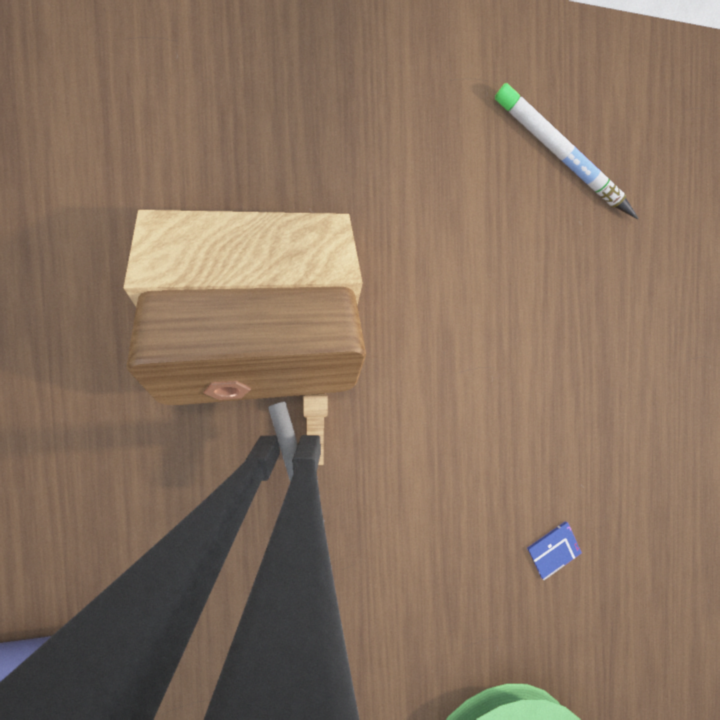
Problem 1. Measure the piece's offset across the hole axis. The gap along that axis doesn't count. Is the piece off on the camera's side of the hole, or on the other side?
the other side
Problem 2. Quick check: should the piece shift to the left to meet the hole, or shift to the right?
It should shift to the left.
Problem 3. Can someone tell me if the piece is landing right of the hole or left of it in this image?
It's landing right of it.
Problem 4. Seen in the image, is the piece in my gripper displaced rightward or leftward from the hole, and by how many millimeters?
Rightward, 21.9 mm
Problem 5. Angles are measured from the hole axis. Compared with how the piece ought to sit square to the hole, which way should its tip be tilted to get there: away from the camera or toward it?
Away from the camera
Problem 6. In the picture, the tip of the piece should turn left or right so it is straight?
right
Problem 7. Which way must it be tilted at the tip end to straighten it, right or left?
right
